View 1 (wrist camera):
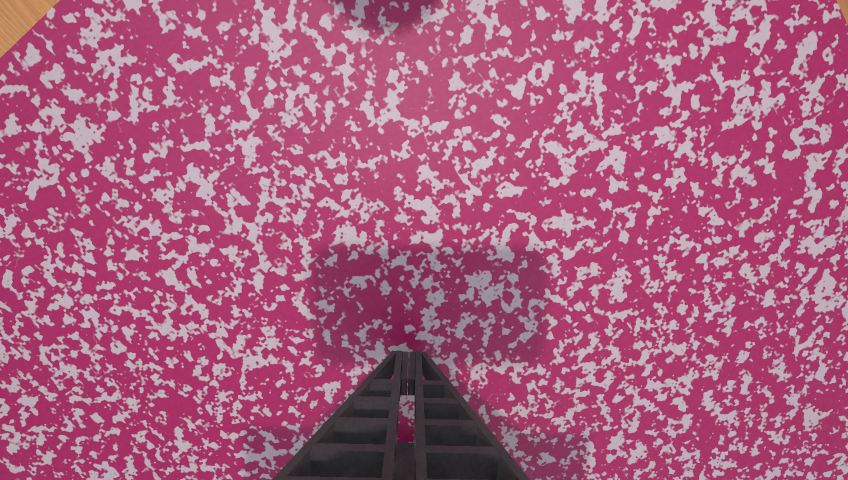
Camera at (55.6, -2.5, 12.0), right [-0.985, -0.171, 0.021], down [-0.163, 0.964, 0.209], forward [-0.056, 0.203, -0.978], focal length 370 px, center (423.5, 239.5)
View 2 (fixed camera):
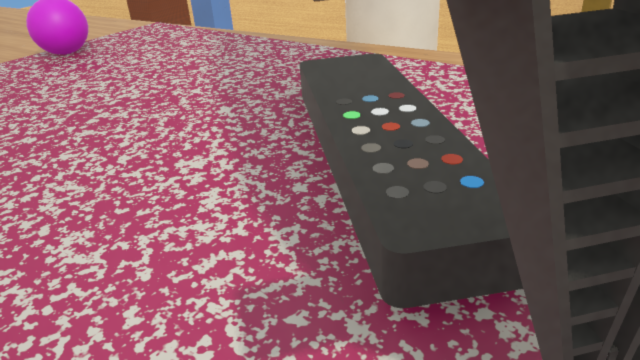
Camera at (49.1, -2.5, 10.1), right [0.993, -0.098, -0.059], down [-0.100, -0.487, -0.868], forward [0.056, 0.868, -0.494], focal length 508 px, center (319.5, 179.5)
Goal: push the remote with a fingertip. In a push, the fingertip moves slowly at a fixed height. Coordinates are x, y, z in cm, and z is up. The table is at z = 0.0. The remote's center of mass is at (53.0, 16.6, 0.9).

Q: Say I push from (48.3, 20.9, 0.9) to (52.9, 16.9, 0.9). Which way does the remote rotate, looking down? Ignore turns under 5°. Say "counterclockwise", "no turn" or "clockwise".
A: clockwise
